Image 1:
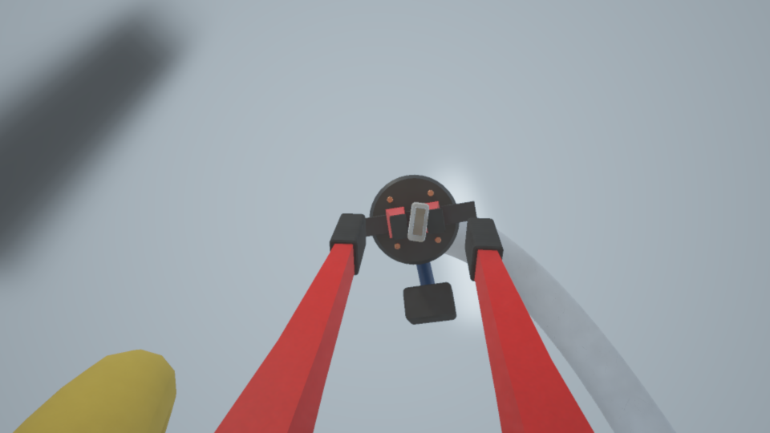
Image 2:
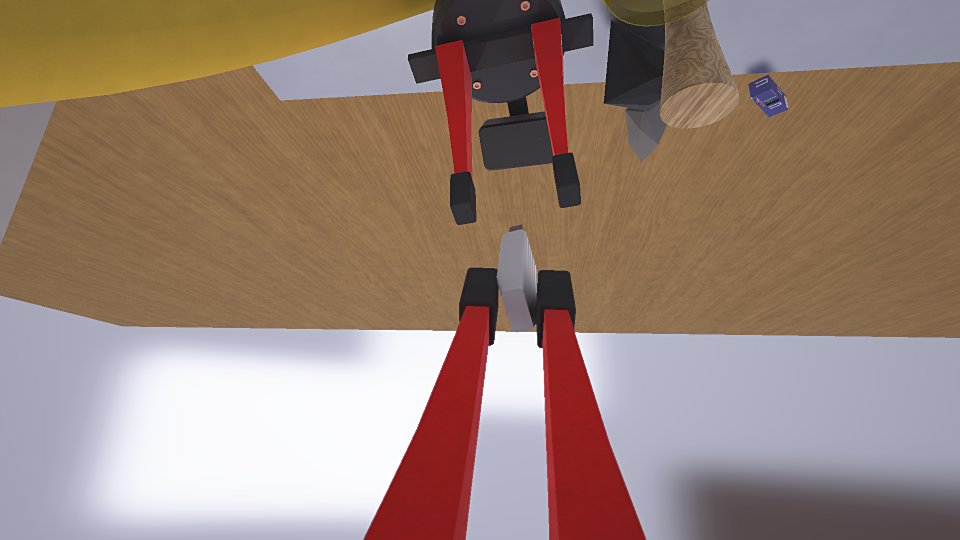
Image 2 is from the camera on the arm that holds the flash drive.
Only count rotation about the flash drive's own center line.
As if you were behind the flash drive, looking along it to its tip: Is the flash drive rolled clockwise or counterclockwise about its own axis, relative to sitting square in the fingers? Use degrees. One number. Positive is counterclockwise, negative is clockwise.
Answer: 17
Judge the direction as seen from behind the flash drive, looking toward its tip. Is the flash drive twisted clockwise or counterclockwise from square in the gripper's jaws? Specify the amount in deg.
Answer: Counterclockwise, 17 degrees
